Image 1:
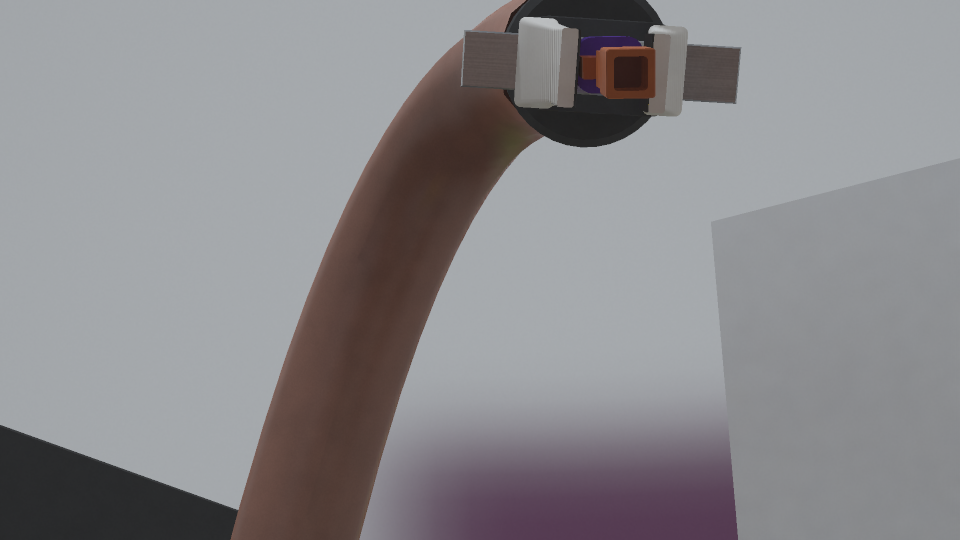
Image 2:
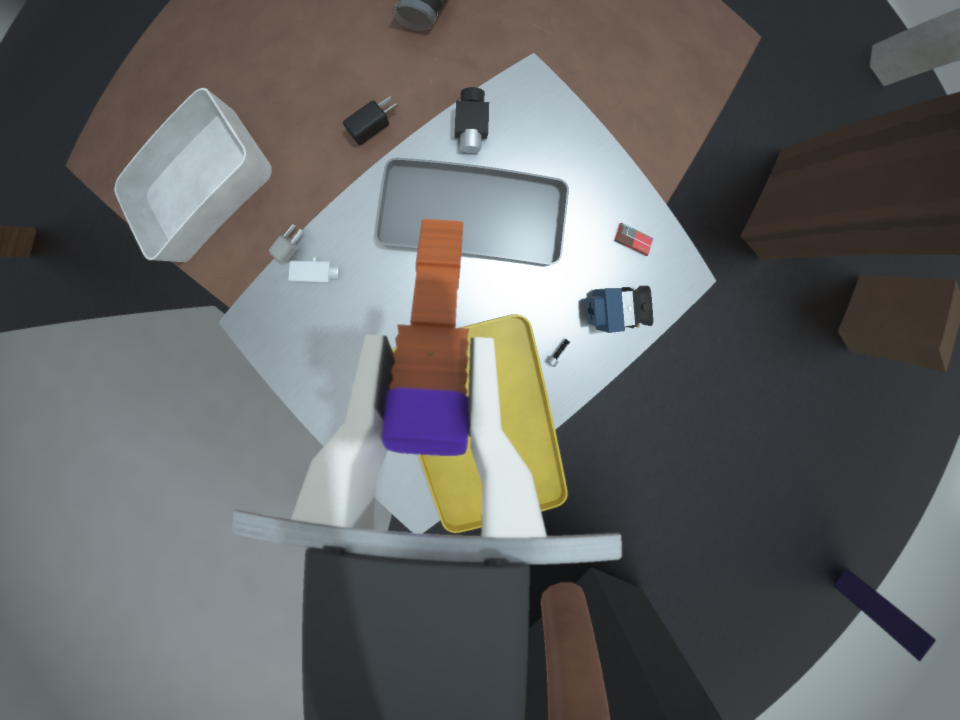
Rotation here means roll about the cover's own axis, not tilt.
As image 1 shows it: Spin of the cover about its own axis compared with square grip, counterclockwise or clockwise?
counterclockwise
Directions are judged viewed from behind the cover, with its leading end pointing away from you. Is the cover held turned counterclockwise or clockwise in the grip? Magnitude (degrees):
5 degrees clockwise
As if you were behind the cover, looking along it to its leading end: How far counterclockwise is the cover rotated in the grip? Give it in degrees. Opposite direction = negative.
-5
